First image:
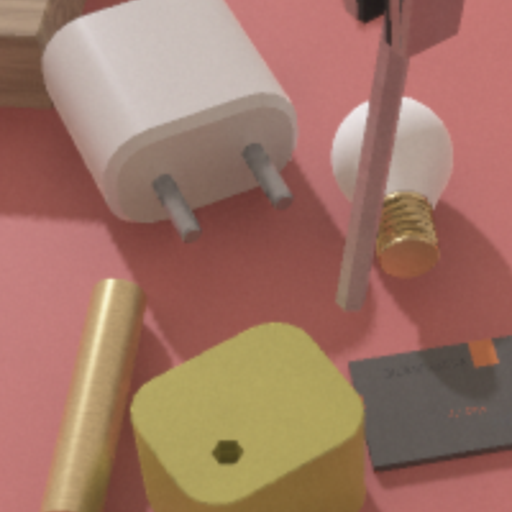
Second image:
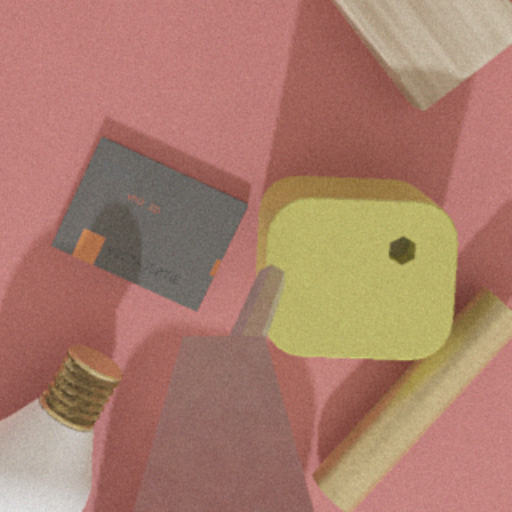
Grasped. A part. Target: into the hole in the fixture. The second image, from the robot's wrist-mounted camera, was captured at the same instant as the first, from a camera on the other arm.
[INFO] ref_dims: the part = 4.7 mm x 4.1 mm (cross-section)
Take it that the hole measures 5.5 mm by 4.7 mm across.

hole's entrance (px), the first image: (227, 452)
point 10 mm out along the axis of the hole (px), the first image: (223, 416)
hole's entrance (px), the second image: (402, 250)
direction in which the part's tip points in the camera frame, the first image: [-0.13, 0.69, 0.72]
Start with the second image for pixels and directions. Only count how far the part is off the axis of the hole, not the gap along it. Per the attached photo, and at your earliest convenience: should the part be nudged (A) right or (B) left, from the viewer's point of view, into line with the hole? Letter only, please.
A
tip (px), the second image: (272, 278)
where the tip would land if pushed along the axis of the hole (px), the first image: (351, 380)
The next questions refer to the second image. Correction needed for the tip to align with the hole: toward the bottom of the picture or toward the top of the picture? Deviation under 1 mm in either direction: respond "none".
none
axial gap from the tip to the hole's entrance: 20.5 mm
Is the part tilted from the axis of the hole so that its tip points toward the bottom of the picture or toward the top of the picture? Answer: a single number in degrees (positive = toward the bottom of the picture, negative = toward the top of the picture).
+0.1
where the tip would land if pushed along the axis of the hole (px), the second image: (263, 249)
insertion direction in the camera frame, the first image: [0.01, 0.61, 0.79]
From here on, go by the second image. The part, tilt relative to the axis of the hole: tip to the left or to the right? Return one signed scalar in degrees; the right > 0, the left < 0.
+9.8
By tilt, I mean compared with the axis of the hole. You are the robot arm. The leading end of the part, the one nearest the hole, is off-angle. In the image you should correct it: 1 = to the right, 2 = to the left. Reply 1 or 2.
2
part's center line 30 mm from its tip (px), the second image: (249, 332)
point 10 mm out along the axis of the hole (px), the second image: (413, 263)
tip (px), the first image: (350, 303)
